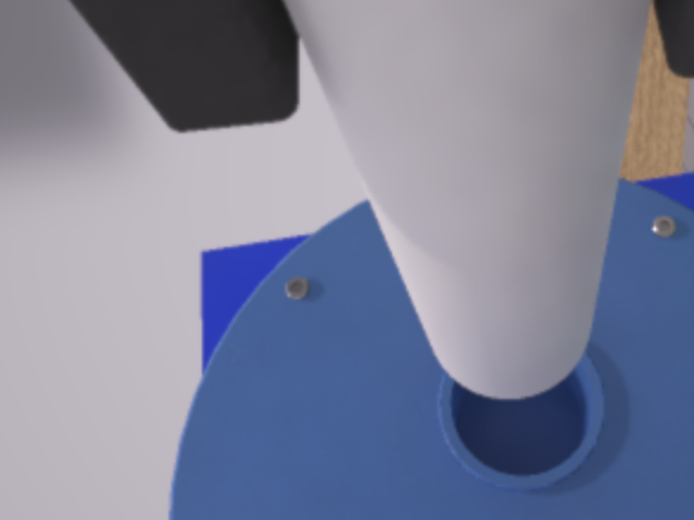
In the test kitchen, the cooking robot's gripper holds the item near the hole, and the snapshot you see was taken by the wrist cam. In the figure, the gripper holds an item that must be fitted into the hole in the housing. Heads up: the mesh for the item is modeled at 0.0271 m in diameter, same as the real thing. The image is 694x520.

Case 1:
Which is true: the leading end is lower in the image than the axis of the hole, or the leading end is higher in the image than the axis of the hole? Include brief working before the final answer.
Leading end at [509, 316], hole at [522, 401]
Gap along the axis ≈ 28.4 mm
Pushed straight in, it lands at [508, 360]
Its miss has a component of 41.0 px toward the top of the picture
Scale that way ≈ 5.17 px/mm
Offset = 41.0 / 5.17 = 7.9 mm
=> Higher
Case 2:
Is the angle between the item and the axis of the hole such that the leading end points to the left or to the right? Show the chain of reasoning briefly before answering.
Leading end at [509, 316]
50 mm back along its center line: [494, 180]
If it were straight, that would be at [512, 182]
The difference has a component of 18.1 px to the left
At about 8.92 px/mm, that's 18.1 / 8.92 = 2.0 mm
Its rear end leans asin(2.0 / 50) = 2° that way, so its leading end points to the right
=> Right
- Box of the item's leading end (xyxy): [427, 240, 591, 398]
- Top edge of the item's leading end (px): [509, 240]
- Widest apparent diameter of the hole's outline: 144 px
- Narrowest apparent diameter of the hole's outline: 142 px
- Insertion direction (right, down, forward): [-0.01, 0.45, 0.89]
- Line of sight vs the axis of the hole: 12°
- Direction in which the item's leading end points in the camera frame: [0.03, 0.45, 0.89]
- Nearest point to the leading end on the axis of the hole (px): [525, 364]
